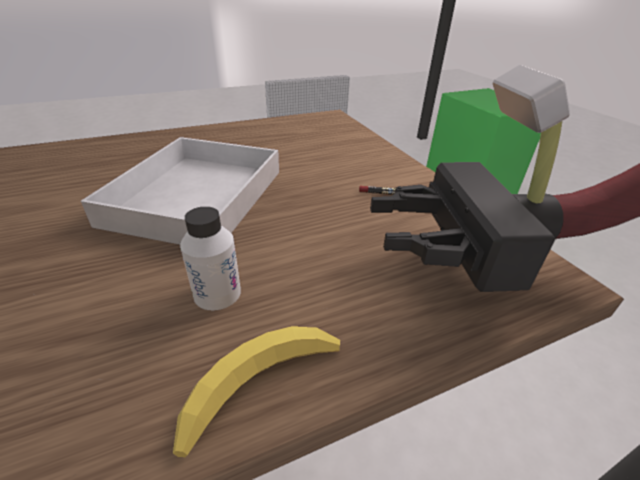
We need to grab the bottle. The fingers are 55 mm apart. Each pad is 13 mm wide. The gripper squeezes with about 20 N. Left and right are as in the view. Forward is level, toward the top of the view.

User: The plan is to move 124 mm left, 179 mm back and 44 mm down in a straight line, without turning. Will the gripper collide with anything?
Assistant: Yes.
